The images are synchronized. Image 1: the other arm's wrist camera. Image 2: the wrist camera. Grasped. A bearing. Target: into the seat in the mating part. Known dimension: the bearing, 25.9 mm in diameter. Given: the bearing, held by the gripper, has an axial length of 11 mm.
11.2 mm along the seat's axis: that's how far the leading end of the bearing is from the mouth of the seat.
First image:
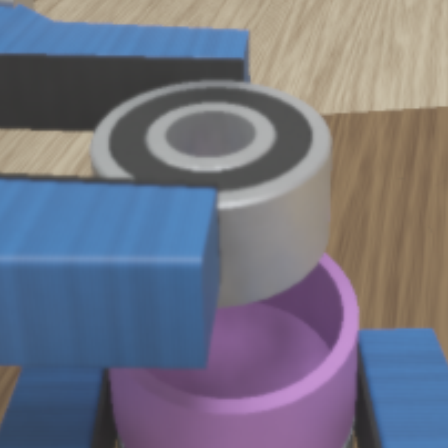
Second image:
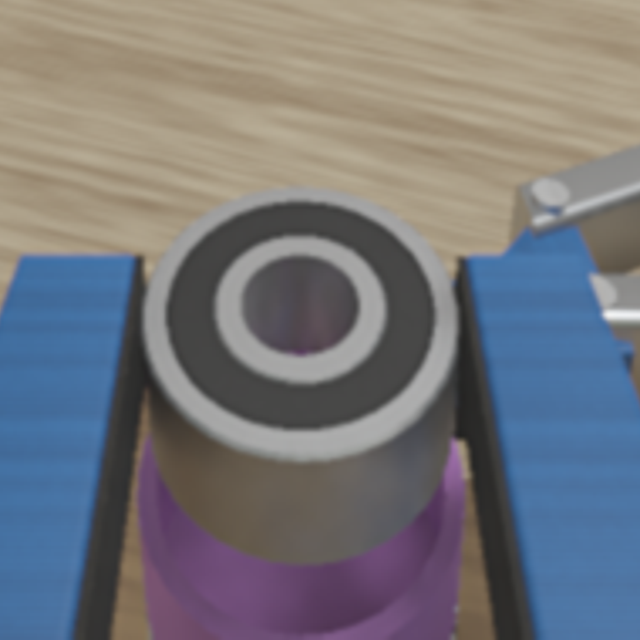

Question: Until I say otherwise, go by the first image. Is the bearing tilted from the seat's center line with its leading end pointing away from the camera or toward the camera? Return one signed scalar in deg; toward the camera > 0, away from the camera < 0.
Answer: 0.0
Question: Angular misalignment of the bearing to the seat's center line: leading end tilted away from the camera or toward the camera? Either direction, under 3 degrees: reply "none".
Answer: none
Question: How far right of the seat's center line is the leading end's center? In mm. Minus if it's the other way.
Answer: -1.7
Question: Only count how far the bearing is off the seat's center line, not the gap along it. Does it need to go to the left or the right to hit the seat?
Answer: right
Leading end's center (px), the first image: [213, 222]
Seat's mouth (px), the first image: [231, 303]
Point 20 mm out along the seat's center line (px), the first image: [227, 154]
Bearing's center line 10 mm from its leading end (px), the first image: [211, 144]
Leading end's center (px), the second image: [300, 402]
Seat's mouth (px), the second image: [300, 472]
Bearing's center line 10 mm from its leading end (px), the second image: [300, 315]
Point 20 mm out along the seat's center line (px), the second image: [298, 308]
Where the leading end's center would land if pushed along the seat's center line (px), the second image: [301, 492]
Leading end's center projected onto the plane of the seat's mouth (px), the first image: [216, 302]
